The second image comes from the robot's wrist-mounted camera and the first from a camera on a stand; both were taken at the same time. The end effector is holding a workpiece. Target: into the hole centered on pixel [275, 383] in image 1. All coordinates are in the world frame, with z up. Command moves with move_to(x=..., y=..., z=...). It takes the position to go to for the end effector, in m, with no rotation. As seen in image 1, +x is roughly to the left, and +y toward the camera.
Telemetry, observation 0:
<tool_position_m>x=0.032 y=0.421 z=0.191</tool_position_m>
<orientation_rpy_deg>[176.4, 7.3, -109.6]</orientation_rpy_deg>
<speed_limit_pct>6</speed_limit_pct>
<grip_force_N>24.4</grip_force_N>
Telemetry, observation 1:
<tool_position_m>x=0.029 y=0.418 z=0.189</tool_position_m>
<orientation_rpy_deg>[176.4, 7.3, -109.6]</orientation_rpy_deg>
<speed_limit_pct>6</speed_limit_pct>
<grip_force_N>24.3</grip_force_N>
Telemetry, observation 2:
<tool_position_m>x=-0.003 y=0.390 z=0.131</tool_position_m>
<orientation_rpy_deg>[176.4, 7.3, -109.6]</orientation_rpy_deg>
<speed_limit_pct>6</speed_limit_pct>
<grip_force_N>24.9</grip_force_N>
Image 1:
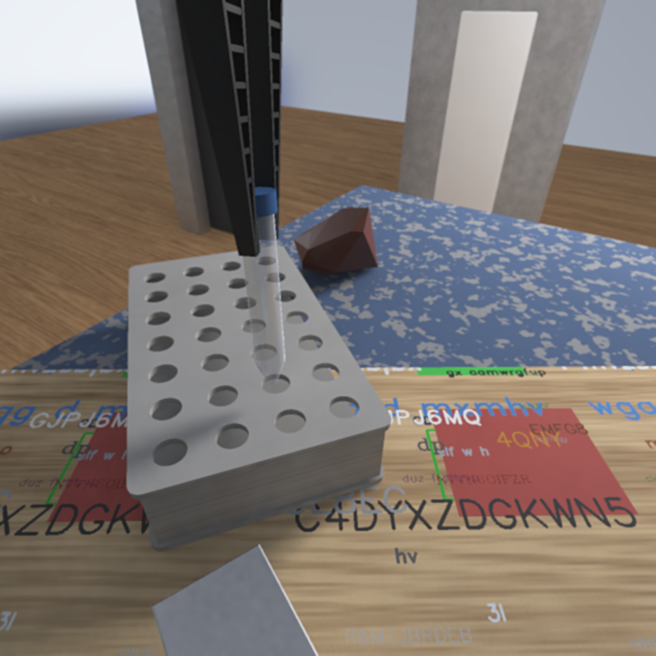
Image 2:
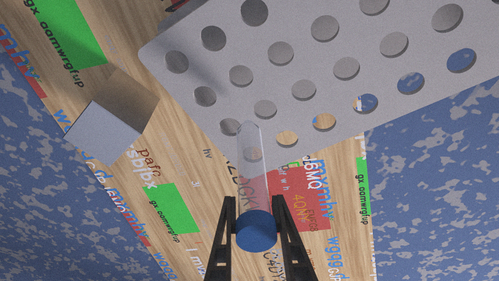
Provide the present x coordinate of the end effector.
-0.003 m
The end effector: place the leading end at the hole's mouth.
move_to(x=-0.004, y=0.380, z=0.122)
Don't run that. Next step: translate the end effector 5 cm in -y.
move_to(x=-0.003, y=0.340, z=0.131)
